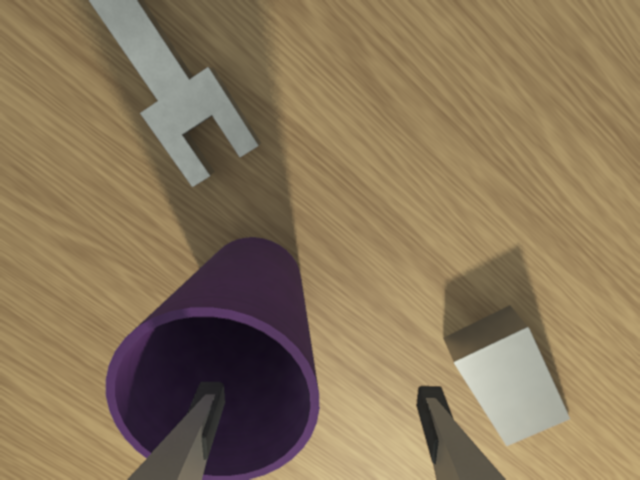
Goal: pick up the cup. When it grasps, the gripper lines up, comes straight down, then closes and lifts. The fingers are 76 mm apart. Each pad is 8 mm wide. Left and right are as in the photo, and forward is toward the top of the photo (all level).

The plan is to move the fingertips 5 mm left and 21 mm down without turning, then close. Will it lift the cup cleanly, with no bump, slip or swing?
Yes
